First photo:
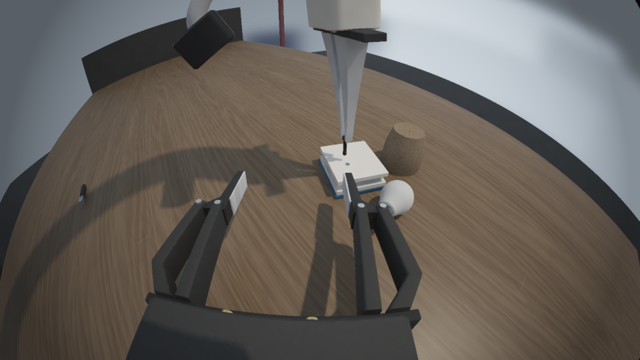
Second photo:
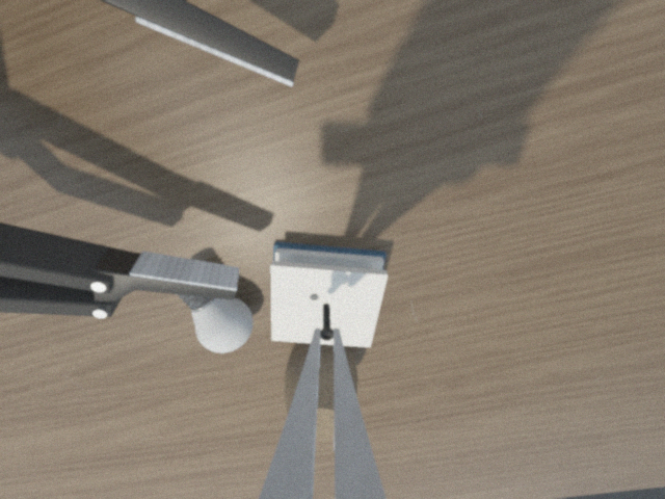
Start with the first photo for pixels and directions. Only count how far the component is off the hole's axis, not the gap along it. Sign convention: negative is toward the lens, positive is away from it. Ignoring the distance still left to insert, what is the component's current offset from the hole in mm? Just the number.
5
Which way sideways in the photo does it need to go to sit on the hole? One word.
right
